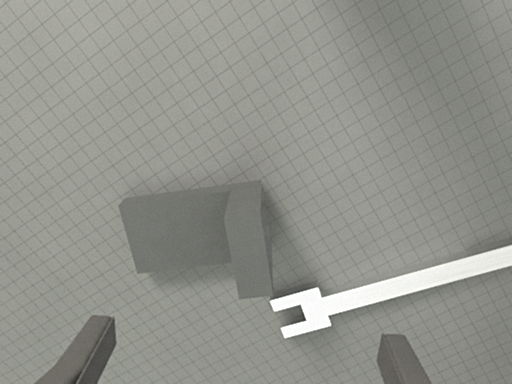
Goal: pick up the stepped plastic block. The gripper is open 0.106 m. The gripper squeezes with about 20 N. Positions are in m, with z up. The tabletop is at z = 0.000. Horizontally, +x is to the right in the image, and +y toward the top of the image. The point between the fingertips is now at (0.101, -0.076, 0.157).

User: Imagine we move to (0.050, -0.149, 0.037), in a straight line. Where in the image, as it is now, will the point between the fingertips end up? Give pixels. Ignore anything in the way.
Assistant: (184, 308)

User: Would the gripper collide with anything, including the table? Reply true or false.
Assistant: false

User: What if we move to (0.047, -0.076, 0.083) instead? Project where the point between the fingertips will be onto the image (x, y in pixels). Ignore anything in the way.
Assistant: (157, 249)

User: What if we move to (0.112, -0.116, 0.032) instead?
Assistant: (269, 266)

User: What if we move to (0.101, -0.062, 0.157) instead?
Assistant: (247, 307)

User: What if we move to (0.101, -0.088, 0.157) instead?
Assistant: (246, 361)

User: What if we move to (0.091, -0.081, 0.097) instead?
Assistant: (232, 271)

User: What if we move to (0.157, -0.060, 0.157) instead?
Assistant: (392, 305)

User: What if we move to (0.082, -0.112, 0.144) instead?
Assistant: (206, 382)
